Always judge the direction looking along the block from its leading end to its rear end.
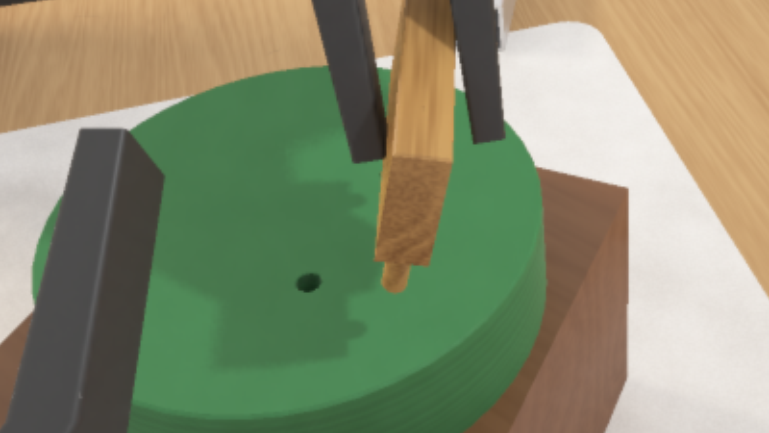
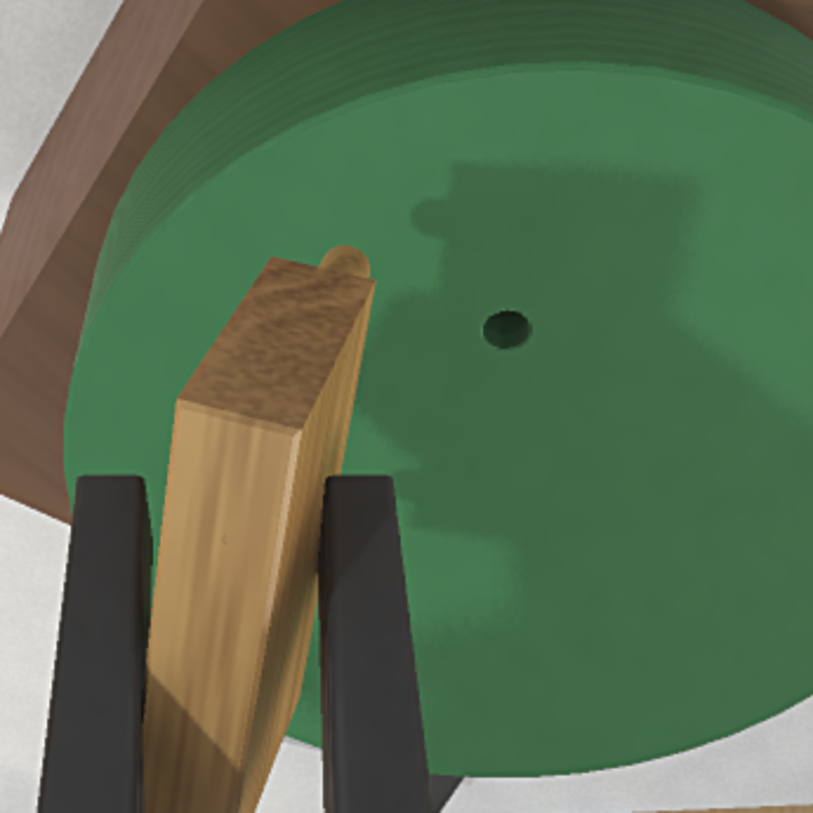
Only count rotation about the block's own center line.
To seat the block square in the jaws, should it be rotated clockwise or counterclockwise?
Clockwise
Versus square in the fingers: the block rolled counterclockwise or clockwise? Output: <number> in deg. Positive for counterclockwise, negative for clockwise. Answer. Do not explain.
7
